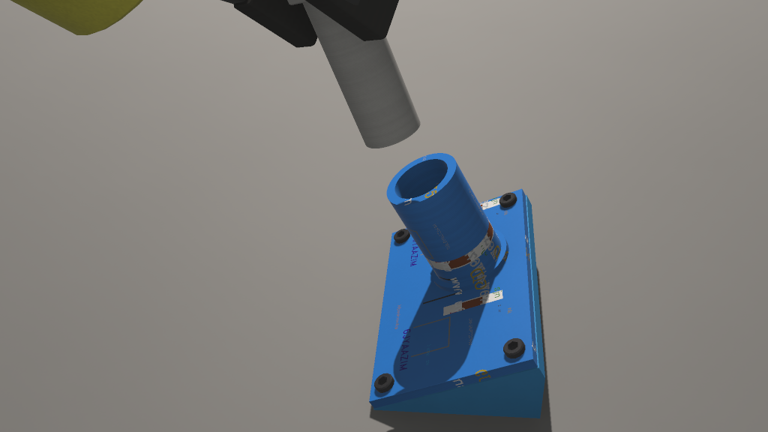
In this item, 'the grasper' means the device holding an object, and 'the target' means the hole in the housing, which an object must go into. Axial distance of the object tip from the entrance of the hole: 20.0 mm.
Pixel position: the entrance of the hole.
(420, 178)
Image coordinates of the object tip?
(392, 132)
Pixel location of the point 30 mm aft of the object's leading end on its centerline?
(357, 48)
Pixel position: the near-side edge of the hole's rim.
(428, 191)
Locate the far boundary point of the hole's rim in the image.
(413, 166)
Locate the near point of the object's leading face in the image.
(398, 142)
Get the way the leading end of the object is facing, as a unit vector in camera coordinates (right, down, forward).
[0.37, 0.81, 0.45]
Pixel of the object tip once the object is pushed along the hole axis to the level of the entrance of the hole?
(420, 178)
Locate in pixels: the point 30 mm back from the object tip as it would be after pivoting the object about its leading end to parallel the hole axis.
(347, 56)
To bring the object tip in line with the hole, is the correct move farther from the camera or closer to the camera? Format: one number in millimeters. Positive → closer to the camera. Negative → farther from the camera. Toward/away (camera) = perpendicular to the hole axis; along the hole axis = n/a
+0.1
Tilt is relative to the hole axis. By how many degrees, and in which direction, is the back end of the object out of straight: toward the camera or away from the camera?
5°, away from the camera
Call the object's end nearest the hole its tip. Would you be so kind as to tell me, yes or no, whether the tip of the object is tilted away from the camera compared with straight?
No
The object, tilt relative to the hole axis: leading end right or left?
Left
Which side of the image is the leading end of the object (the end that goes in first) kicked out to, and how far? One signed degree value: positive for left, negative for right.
7°
